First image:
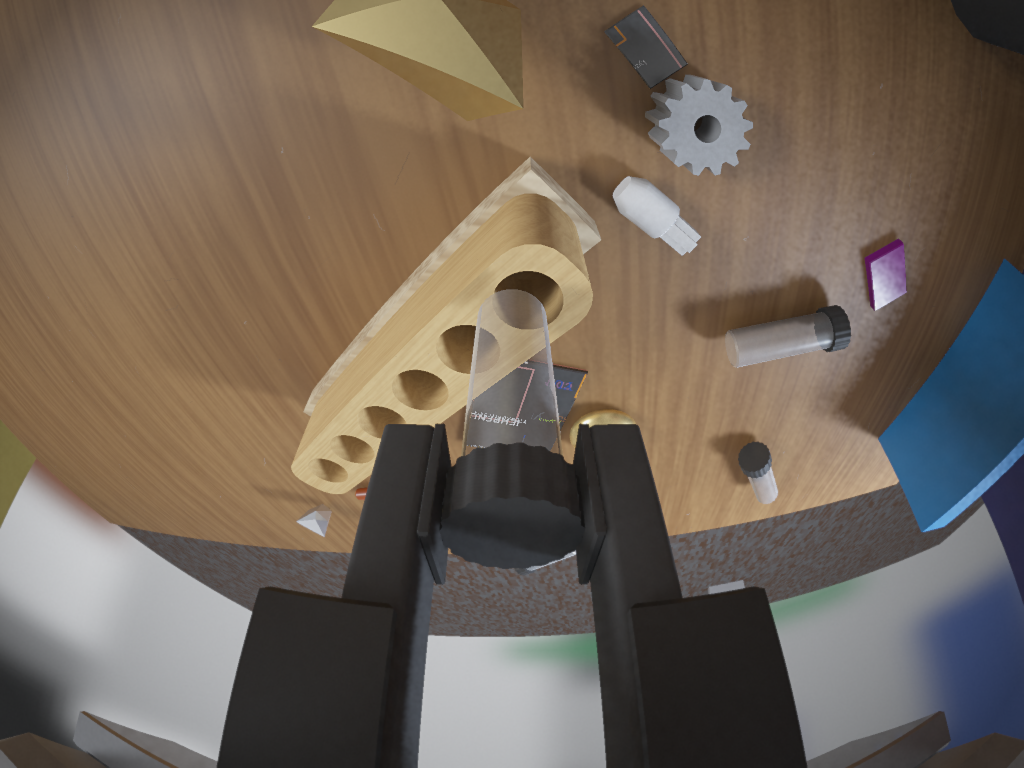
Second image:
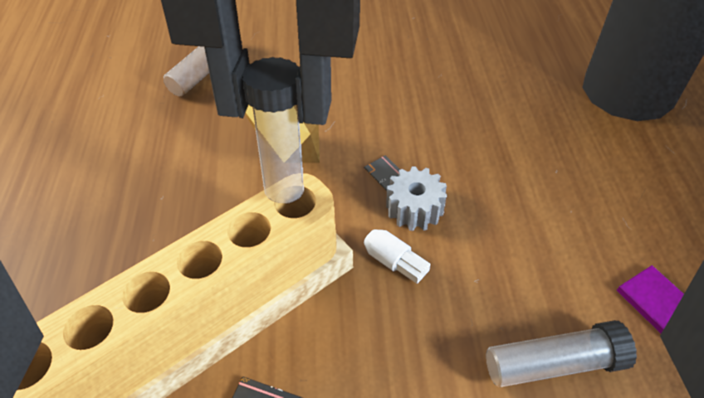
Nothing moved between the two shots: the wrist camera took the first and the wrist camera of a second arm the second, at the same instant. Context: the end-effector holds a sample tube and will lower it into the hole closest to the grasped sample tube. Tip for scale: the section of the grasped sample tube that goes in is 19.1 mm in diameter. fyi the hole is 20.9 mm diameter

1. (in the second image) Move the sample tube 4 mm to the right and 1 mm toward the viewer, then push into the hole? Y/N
No. Swing the sample tube's tail end 3° to the left and 4° toward the viewer, pivoting on its leading end. Then make that move, and slide it straight in.
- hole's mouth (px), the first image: x=528, y=301
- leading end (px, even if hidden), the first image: x=511, y=318
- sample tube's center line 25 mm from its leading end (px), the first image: x=511, y=374
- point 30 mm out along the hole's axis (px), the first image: x=528, y=371
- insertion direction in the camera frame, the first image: [0.02, -0.71, 0.71]
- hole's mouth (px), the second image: x=295, y=201
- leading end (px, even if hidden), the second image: x=284, y=190
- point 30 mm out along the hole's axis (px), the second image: x=288, y=161
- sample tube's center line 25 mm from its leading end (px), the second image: x=280, y=152
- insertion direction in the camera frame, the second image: [0.02, 0.62, 0.78]
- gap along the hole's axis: 8 mm
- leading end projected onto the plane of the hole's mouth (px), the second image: x=286, y=200
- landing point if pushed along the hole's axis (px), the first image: x=512, y=301
